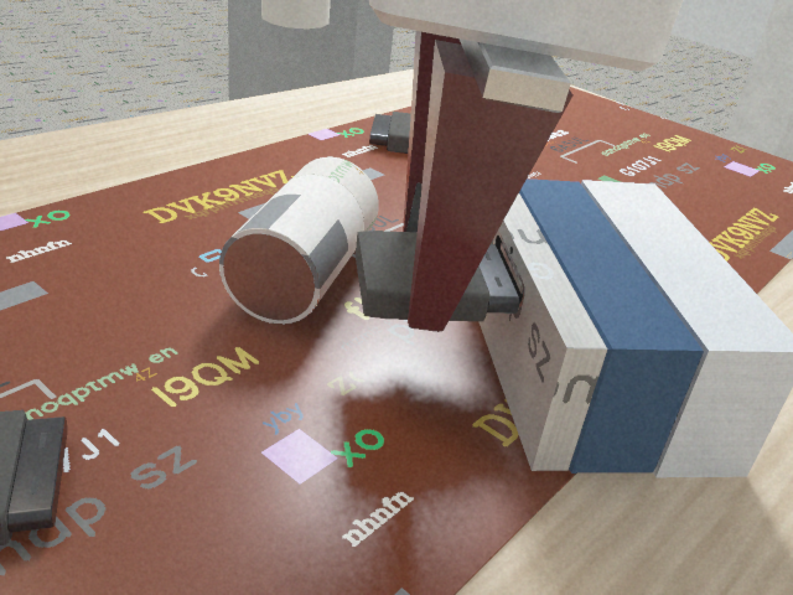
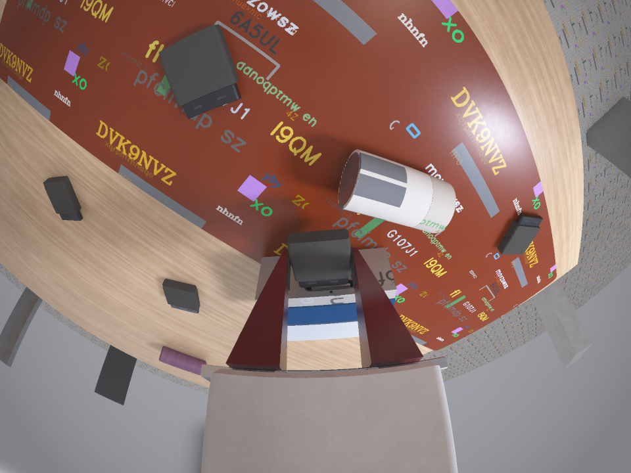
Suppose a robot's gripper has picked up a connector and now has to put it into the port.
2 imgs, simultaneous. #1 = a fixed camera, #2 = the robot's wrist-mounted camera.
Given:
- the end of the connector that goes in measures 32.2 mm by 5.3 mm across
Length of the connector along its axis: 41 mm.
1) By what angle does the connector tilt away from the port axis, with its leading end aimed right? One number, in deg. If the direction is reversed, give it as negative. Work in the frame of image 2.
0
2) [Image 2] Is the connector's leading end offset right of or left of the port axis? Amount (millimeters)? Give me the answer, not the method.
Left, 4.5 mm
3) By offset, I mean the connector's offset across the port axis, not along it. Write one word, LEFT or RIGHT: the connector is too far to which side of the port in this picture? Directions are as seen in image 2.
LEFT
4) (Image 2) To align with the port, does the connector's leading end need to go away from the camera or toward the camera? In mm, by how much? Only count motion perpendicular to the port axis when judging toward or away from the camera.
Toward, 0.7 mm
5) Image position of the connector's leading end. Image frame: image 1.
(505, 277)
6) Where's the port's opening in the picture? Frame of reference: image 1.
(508, 267)
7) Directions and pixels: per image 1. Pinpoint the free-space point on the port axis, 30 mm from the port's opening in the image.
(406, 263)
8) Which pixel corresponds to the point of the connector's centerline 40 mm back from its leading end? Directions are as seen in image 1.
(366, 271)
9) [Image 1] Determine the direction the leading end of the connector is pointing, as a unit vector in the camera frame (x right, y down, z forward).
[0.99, 0.03, 0.16]
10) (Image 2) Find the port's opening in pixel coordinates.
(330, 285)
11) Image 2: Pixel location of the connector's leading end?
(323, 283)
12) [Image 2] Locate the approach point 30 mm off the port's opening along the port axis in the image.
(327, 253)
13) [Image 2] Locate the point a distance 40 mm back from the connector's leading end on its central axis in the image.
(318, 238)
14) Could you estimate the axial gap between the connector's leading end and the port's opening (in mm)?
1.9 mm
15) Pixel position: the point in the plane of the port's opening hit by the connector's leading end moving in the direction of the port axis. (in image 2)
(323, 285)
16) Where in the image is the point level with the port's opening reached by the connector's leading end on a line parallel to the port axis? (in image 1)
(511, 277)
